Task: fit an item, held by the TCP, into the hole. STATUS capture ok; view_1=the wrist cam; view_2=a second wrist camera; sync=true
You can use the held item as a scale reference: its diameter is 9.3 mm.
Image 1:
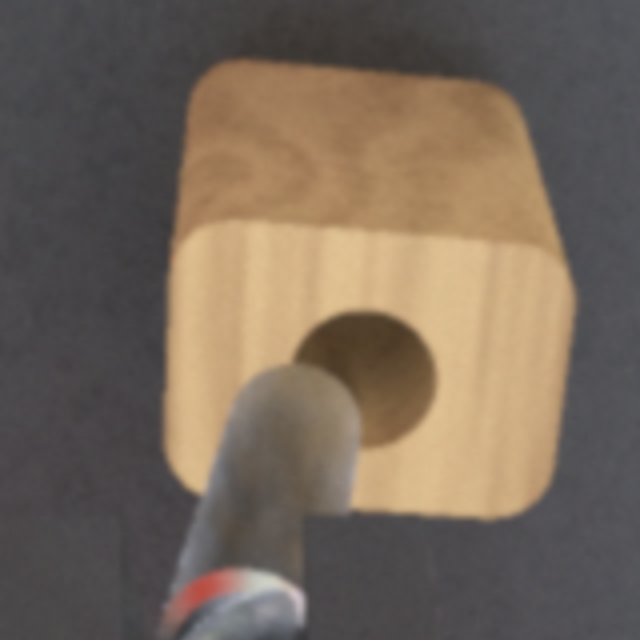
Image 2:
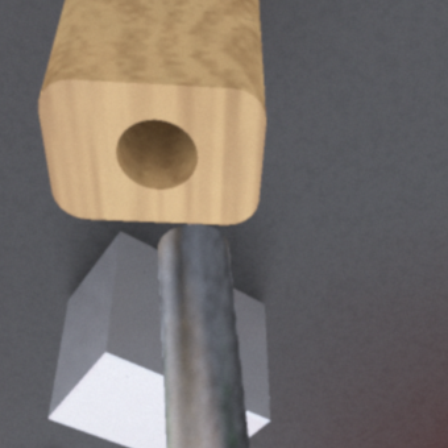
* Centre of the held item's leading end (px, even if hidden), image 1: x=295, y=425
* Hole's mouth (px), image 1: x=363, y=380
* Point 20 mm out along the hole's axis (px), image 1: x=371, y=492
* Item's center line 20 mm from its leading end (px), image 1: x=273, y=518
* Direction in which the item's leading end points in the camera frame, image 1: [-0.02, -0.45, 0.89]
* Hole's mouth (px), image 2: x=157, y=156
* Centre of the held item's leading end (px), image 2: x=193, y=243
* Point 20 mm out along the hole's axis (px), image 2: x=148, y=252
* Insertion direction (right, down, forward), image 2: [-0.03, -0.80, 0.61]
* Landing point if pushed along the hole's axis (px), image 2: x=195, y=172
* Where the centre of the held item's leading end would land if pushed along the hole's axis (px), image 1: x=294, y=343
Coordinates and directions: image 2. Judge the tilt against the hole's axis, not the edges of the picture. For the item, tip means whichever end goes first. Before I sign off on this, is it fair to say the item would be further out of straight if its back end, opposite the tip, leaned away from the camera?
Yes
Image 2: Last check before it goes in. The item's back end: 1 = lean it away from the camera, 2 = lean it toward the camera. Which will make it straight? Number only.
2
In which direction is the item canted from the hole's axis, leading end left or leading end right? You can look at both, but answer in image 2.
Left
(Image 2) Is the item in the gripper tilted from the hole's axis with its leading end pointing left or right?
Left
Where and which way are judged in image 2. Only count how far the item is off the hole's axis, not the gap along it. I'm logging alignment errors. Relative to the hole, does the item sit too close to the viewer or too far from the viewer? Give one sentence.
It sits too far from the viewer.
